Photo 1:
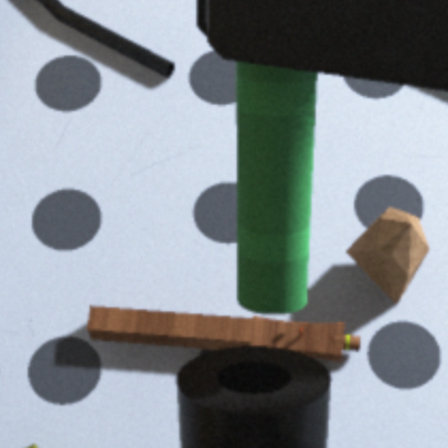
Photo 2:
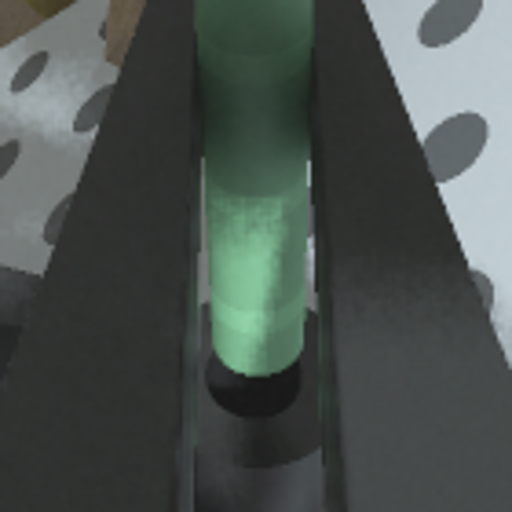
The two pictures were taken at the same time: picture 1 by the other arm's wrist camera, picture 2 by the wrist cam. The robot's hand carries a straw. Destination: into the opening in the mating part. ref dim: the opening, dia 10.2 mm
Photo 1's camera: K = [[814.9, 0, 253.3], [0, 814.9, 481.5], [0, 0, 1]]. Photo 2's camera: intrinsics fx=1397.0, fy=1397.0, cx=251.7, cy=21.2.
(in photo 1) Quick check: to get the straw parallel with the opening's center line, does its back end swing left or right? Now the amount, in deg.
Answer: 0 degrees
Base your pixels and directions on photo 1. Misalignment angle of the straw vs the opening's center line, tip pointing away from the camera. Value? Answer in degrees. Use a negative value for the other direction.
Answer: 3
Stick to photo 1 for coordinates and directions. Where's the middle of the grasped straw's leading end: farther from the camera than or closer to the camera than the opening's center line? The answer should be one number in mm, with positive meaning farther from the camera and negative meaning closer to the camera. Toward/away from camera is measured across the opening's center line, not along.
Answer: 0.4
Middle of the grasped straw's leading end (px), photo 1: [272, 300]
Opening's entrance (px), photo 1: [253, 377]
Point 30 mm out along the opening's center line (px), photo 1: [253, 143]
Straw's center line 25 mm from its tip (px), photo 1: [276, 90]
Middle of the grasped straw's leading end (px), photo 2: [257, 335]
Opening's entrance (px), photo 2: [253, 375]
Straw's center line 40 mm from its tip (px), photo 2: [254, 42]
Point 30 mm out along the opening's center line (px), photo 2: [266, 190]
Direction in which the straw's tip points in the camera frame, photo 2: [0.01, 0.73, 0.68]
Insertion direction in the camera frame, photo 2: [-0.04, 0.73, 0.68]
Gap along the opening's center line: 10.8 mm
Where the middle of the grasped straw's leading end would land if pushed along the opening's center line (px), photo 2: [253, 396]
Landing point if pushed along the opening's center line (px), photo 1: [271, 376]
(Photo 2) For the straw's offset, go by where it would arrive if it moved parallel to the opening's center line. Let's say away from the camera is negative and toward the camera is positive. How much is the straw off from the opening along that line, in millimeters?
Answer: +2.4 mm
